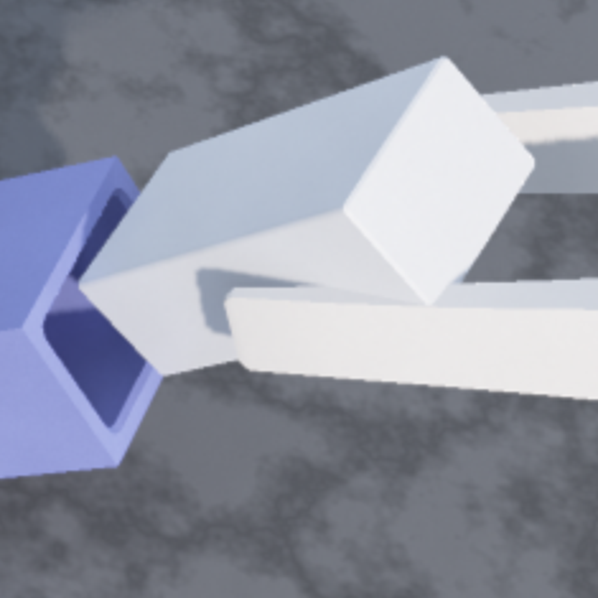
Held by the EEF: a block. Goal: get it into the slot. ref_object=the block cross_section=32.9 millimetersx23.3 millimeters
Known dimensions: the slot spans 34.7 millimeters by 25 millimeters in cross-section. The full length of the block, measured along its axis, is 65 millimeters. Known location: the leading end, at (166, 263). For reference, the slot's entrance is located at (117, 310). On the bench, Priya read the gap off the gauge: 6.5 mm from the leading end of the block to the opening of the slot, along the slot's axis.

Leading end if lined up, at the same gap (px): (148, 305)
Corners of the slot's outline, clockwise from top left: (119, 189), (186, 293), (115, 432), (43, 328)
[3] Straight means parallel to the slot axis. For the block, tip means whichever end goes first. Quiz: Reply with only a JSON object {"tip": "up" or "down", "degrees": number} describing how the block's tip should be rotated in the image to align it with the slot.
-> {"tip": "up", "degrees": 4}
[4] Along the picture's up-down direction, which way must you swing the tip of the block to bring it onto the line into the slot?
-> Upward
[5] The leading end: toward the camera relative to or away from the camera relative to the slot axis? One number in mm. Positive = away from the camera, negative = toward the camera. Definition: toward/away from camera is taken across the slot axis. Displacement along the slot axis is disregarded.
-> 7
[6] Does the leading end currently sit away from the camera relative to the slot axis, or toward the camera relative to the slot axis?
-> Away
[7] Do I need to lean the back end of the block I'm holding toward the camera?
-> No.
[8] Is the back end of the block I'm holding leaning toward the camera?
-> Yes.
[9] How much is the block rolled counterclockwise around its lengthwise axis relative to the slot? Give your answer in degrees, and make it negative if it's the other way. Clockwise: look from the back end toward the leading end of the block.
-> 0
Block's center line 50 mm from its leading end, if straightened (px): (432, 218)
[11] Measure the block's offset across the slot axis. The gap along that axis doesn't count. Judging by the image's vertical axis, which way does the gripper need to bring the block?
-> Down
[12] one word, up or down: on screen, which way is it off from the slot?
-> up
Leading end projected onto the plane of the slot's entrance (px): (135, 269)
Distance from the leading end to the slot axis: 10 mm
